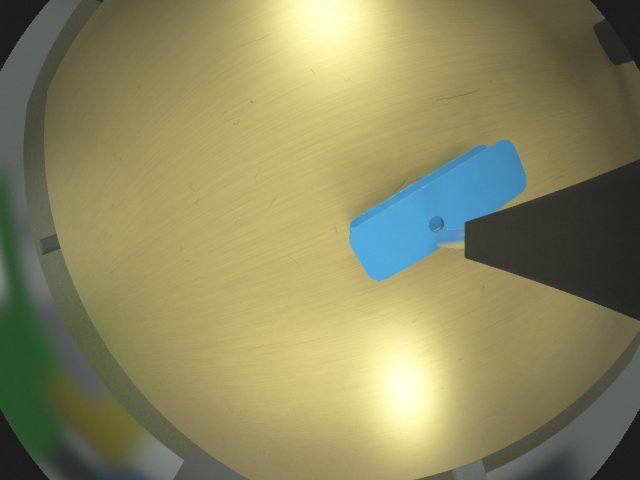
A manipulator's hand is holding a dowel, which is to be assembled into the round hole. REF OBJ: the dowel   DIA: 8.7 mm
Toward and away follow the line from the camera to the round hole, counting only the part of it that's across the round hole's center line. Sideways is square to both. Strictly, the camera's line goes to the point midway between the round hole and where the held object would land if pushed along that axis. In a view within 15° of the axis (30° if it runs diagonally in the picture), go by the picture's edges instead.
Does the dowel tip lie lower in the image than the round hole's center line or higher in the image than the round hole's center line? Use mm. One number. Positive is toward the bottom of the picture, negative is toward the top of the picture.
4.8
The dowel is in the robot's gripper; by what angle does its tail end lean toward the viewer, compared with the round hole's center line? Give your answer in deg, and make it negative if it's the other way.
0
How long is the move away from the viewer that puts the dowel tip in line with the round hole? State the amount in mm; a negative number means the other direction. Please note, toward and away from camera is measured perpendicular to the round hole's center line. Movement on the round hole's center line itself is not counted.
-2.6
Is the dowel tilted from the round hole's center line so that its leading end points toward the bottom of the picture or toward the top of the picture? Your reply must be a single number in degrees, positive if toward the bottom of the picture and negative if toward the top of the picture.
16
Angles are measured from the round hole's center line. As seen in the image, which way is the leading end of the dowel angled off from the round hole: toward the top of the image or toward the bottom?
bottom
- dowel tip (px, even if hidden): (441, 238)
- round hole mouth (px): (436, 224)
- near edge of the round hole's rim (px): (430, 220)
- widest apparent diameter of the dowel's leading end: 15 px
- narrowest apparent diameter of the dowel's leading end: 12 px
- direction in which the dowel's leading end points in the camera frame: [0.00, 0.00, 1.00]
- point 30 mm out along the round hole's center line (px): (462, 238)
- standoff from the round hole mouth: 8.1 mm
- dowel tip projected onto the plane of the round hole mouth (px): (436, 234)
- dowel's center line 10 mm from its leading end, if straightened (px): (449, 244)
